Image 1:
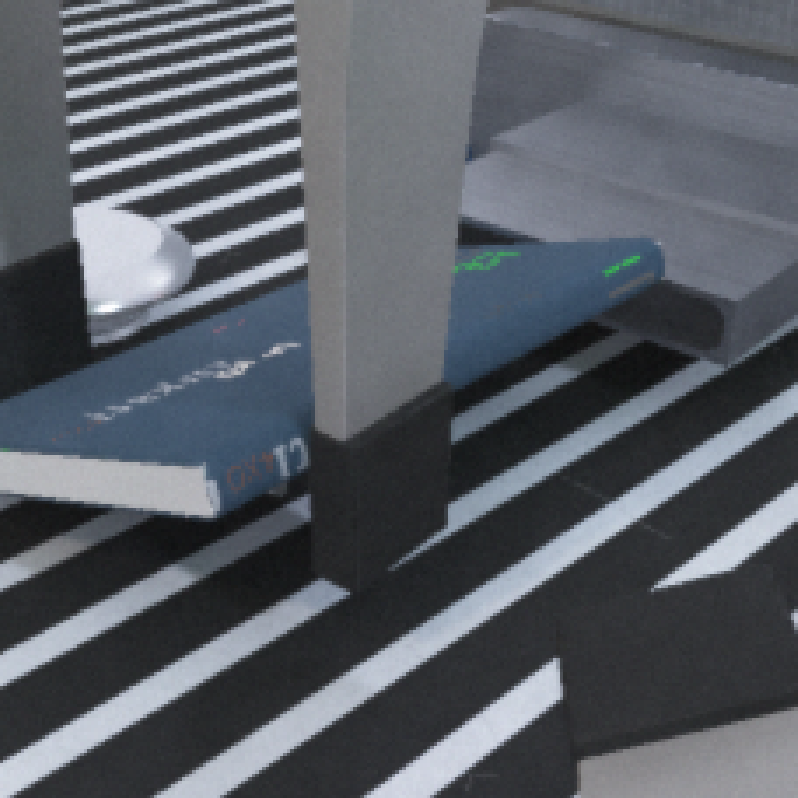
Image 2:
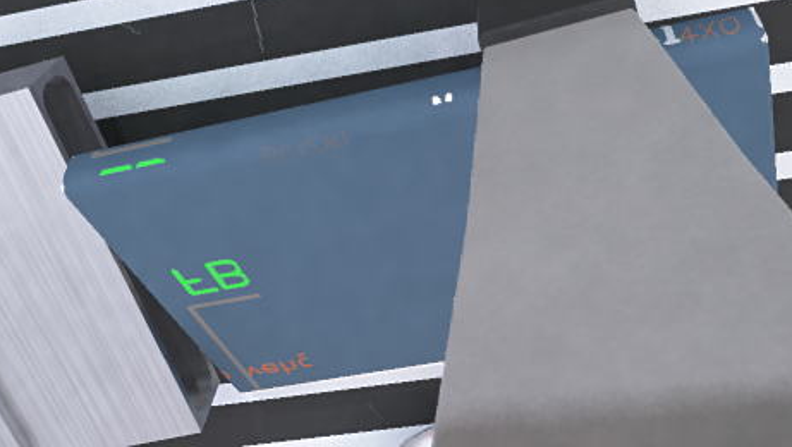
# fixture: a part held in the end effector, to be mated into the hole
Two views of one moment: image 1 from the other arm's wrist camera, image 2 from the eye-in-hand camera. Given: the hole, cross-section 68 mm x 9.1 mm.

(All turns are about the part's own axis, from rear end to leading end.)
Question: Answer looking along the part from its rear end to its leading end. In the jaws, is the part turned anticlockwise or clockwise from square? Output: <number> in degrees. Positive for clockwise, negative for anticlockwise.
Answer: -19

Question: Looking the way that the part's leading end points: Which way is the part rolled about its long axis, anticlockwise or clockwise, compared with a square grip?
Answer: anticlockwise

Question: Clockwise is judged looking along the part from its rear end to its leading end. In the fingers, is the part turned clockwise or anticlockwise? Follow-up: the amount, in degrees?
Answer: anticlockwise, 19 degrees

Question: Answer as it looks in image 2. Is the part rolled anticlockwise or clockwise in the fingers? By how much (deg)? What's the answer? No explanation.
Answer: anticlockwise, 19 degrees
